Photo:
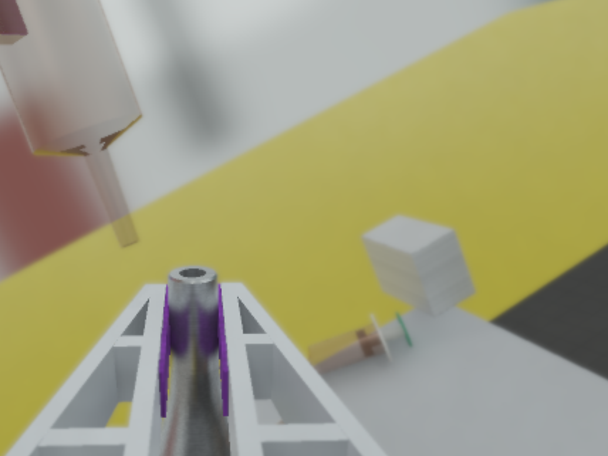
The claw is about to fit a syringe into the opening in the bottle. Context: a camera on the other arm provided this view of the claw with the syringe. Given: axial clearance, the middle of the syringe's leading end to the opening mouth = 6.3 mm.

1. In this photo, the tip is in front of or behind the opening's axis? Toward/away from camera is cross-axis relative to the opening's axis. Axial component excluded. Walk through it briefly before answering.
Tip at [130, 244], opening at [192, 272]
Gap along the axis ≈ 6.3 mm
Pushed straight in, it lands at [132, 278]
Its miss has a component of 3.5 px toward the viewer
Scale that way ≈ 1.85 px/mm
Offset = 3.5 / 1.85 = 1.9 mm
Answer: In front
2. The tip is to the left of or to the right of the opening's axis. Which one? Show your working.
Tip at [130, 244], opening at [192, 272]
Gap along the axis ≈ 6.3 mm
Pushed straight in, it lands at [132, 278]
Its miss has a component of 60.7 px to the left
Scale that way ≈ 5.61 px/mm
Offset = 60.7 / 5.61 = 10.8 mm
Answer: Left
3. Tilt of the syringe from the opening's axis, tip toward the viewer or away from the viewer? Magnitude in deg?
11° toward
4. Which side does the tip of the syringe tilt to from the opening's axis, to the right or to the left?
Right
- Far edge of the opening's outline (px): [191, 268]
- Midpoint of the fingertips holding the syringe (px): [46, 7]
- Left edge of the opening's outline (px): [178, 273]
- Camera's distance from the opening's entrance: 10.2 cm
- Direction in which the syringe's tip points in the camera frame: [0.34, 0.93, 0.09]
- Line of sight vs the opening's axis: 71°
